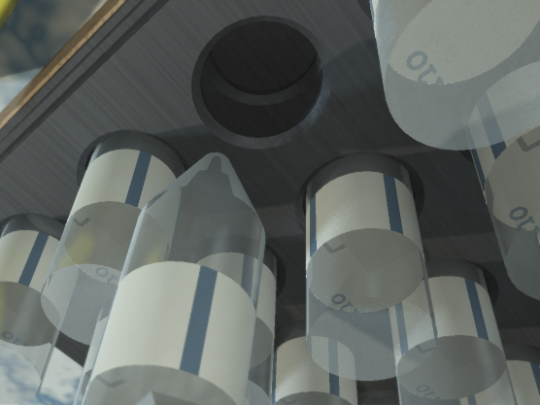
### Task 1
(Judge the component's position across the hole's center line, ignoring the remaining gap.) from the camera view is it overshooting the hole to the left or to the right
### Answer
to the left

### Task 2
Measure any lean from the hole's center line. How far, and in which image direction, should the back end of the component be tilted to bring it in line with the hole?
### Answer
2° to the right

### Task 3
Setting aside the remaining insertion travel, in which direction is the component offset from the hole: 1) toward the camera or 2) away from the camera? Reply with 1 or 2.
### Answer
2

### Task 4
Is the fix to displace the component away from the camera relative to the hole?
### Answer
No

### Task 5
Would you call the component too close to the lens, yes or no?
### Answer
No

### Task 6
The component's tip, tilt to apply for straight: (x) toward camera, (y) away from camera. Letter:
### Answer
y

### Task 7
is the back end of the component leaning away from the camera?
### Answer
yes
